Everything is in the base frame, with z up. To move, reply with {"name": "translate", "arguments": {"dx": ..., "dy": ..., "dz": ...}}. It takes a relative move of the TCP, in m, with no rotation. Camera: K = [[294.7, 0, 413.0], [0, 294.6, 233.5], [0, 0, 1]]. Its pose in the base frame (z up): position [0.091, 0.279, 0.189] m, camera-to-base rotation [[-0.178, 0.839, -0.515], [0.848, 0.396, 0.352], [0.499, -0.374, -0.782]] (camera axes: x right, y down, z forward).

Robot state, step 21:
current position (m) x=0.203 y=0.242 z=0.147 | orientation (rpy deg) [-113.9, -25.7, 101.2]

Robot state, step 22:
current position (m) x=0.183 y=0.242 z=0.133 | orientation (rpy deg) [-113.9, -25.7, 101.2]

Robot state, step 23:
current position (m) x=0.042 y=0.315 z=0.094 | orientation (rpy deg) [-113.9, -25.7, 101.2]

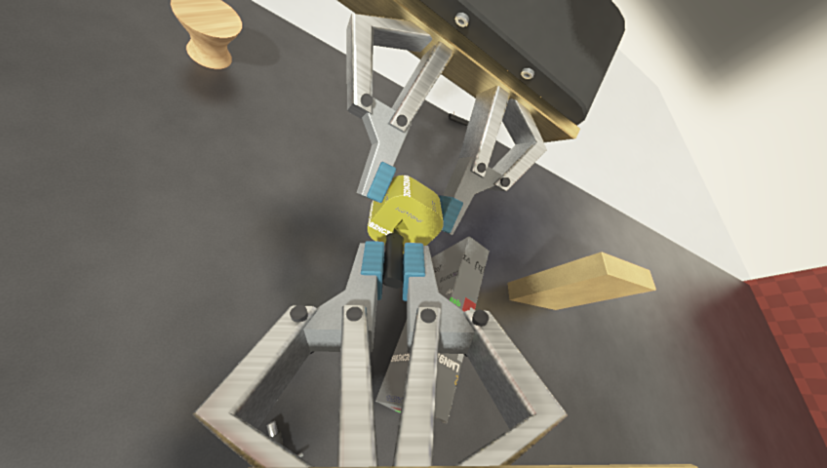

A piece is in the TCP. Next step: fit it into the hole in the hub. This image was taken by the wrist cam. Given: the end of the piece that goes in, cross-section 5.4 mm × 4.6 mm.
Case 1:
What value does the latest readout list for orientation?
[-113.9, -25.7, 101.2]
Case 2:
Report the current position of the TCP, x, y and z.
x=0.042 y=0.315 z=0.094
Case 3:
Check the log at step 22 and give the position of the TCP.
x=0.183 y=0.242 z=0.133
